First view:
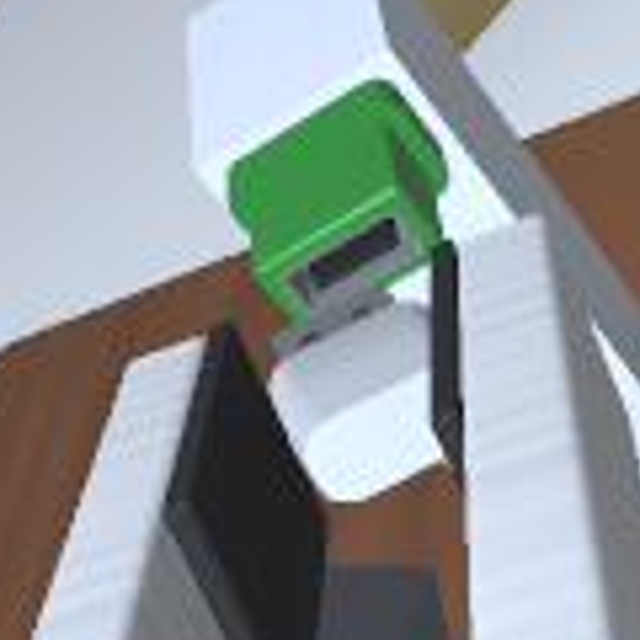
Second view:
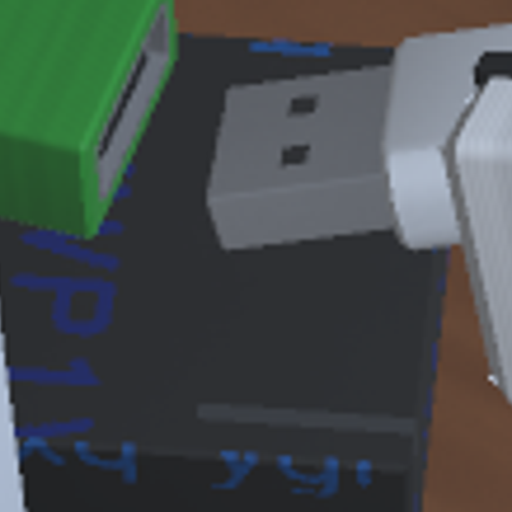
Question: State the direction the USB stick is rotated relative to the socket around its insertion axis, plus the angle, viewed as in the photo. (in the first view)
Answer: clockwise, 10.7°

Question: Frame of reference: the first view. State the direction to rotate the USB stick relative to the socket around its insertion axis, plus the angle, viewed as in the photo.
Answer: counterclockwise, 10.7°

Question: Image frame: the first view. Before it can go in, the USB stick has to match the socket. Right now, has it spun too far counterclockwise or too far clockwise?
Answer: clockwise

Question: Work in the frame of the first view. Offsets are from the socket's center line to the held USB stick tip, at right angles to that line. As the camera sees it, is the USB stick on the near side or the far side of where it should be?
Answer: the far side

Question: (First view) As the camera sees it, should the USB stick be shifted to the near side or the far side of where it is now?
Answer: the near side

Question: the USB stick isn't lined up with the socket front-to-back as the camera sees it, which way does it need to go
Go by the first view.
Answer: forward, toward the camera

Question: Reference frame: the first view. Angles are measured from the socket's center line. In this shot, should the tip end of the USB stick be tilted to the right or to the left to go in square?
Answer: It should be tilted to the right.

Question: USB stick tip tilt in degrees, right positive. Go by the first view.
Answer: -7.5

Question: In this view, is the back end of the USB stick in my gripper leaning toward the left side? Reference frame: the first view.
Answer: No

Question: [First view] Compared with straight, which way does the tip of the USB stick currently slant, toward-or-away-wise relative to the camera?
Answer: Away from the camera

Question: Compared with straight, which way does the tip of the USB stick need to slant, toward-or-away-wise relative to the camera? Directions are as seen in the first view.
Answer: Toward the camera

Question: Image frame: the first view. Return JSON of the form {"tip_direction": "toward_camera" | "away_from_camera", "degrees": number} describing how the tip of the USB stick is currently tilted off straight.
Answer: {"tip_direction": "away_from_camera", "degrees": 19.6}

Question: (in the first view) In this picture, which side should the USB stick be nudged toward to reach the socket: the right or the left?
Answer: It should be nudged toward the right.
